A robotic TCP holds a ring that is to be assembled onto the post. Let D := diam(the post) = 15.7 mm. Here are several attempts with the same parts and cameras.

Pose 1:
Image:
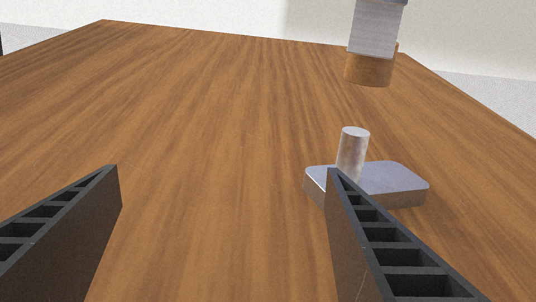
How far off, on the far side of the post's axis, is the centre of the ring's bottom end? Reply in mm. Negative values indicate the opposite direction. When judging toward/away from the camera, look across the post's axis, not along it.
0.0
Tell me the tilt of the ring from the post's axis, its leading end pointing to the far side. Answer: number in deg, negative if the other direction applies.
0
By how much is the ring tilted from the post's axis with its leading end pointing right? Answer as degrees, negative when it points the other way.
0

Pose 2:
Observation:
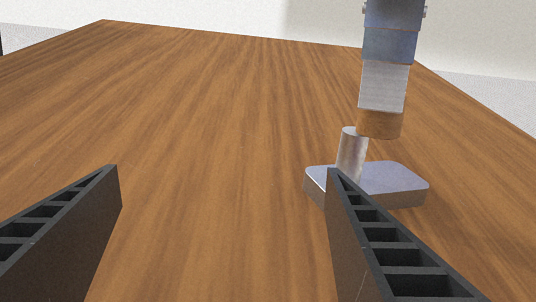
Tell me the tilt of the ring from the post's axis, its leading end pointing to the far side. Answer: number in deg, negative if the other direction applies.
-4
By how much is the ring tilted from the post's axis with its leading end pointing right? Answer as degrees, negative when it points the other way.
4
